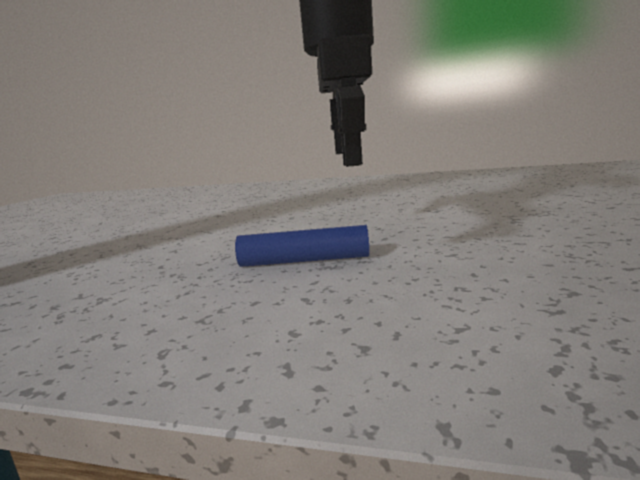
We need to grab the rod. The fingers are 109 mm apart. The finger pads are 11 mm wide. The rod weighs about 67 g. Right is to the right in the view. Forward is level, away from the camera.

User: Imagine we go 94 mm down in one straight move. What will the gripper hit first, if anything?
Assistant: The table
